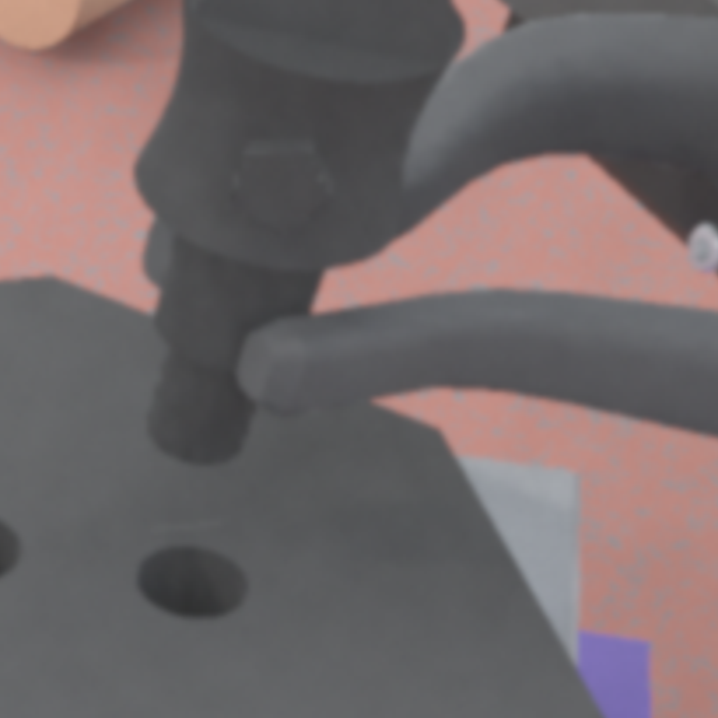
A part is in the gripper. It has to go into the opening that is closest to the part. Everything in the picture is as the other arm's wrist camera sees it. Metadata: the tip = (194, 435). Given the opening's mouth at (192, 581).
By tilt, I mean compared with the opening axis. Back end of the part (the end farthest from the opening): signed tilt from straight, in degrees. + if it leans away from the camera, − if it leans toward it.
2°

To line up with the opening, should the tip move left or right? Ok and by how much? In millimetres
2.4 mm right

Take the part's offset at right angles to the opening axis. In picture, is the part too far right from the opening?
No

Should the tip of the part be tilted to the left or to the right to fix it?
The tip should be tilted to the right.

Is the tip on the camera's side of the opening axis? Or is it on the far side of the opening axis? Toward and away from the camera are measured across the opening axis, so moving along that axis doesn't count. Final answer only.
Far side

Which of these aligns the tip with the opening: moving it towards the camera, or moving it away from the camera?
Towards
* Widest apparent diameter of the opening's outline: 113 px
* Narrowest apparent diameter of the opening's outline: 71 px
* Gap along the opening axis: 12.2 mm
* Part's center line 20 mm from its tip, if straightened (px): (229, 252)
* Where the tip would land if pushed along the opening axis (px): (174, 536)
